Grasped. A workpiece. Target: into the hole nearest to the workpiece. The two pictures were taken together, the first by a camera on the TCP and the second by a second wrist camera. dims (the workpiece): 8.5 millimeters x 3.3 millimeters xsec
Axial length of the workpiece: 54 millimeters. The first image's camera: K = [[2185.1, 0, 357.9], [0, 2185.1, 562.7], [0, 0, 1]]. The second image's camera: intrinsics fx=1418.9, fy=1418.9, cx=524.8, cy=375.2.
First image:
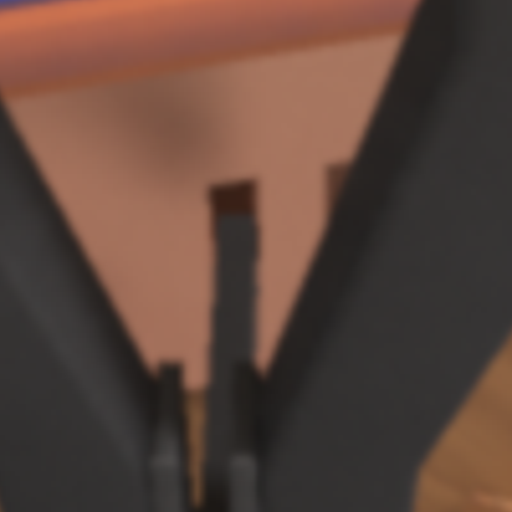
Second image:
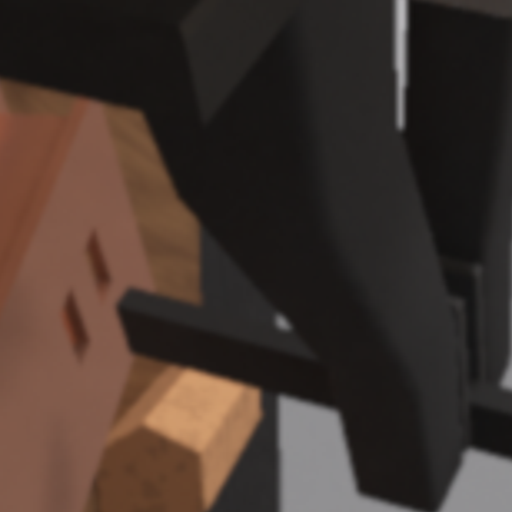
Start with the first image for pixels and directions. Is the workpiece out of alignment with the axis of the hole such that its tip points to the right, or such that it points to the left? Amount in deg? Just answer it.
15° right
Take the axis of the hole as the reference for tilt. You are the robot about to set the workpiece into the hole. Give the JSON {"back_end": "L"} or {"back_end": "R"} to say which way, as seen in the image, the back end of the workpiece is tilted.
{"back_end": "L"}
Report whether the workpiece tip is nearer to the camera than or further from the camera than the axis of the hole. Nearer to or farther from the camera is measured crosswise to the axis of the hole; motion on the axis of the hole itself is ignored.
nearer
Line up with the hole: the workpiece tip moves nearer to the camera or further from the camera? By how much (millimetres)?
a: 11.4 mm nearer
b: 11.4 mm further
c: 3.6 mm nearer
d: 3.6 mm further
d
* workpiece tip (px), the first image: (238, 253)
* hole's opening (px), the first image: (235, 224)
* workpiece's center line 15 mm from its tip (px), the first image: (232, 375)
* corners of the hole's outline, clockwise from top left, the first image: (207, 185), (257, 176), (261, 261), (213, 270)
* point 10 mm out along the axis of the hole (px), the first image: (262, 296)
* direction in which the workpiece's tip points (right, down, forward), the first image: [0.00, -0.76, 0.65]
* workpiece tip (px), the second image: (129, 320)
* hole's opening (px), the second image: (75, 328)
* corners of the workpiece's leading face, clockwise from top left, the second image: (129, 285), (143, 334), (129, 353), (114, 305)
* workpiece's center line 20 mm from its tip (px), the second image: (279, 361)
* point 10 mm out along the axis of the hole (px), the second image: (155, 331)
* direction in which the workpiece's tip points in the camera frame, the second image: [-0.94, -0.25, 0.22]
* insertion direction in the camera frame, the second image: [-1.00, -0.04, 0.05]
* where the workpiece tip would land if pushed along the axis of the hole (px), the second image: (65, 317)
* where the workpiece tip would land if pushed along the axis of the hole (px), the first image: (217, 197)
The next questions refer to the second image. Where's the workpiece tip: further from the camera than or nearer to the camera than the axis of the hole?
nearer
